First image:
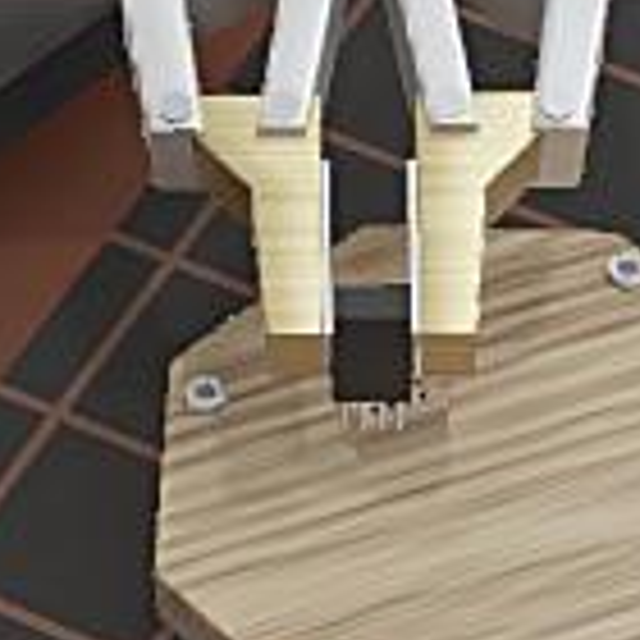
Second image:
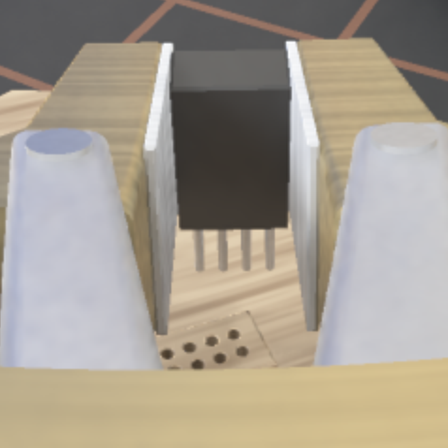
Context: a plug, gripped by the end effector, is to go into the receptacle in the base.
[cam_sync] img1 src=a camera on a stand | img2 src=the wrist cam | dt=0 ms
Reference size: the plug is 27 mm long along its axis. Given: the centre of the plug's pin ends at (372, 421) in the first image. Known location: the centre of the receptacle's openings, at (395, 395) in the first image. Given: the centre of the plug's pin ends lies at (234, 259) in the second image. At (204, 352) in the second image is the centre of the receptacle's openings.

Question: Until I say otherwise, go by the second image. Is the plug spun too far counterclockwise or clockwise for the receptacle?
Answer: Clockwise

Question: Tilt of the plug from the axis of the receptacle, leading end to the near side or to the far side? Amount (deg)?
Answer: 0.0°

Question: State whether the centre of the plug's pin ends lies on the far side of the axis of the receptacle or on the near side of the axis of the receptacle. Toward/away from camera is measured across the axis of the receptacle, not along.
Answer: Far side

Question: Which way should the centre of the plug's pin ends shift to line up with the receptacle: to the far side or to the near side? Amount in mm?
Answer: Near side, 8.8 mm

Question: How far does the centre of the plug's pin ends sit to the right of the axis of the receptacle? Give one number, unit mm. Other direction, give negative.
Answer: 3.7

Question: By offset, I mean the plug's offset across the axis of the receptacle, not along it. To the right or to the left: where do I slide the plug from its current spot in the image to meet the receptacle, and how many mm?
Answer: To the left, 3.7 mm
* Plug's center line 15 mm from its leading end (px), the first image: (371, 354)
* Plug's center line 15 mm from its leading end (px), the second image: (232, 160)
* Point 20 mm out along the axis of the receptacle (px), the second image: (196, 226)
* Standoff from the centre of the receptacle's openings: 5.3 mm
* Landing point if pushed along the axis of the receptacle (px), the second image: (235, 289)
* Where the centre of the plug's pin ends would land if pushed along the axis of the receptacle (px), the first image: (372, 444)
